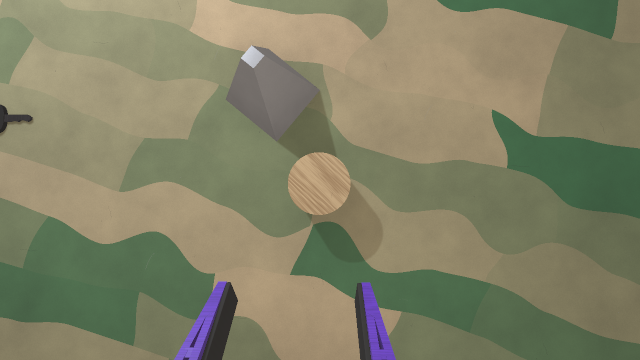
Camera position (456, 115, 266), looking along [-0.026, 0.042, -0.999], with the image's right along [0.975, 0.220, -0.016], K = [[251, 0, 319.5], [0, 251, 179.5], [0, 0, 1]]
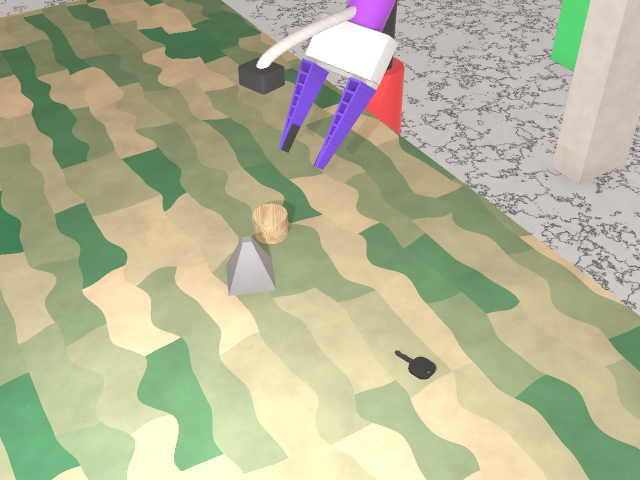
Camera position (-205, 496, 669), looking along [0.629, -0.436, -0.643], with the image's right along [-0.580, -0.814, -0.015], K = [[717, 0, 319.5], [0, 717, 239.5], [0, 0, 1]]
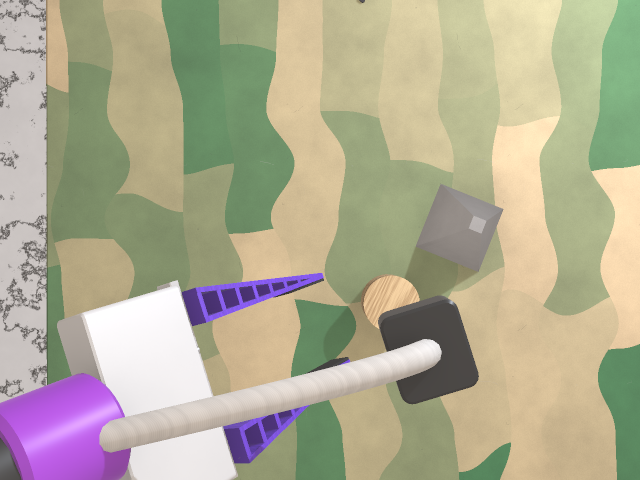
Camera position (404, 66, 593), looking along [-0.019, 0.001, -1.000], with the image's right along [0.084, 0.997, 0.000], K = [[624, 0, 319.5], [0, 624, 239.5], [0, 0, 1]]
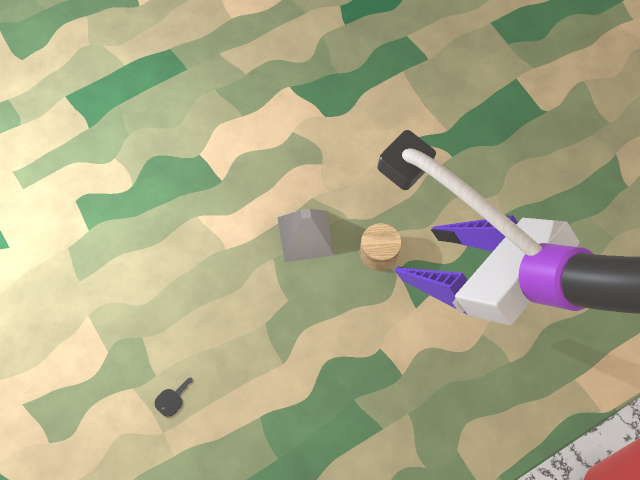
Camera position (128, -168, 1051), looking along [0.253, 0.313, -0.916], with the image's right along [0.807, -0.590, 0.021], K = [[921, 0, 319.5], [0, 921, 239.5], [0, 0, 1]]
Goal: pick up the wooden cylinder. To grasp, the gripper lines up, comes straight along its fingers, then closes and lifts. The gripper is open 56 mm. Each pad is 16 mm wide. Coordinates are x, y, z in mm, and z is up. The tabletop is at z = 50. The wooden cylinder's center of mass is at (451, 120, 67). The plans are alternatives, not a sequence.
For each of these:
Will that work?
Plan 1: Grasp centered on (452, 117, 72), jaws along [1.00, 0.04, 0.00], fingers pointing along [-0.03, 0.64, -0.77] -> Yes.
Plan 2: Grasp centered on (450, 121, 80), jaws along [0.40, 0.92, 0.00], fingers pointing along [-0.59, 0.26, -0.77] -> Yes.
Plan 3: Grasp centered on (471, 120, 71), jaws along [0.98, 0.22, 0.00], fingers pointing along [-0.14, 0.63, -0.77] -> No.
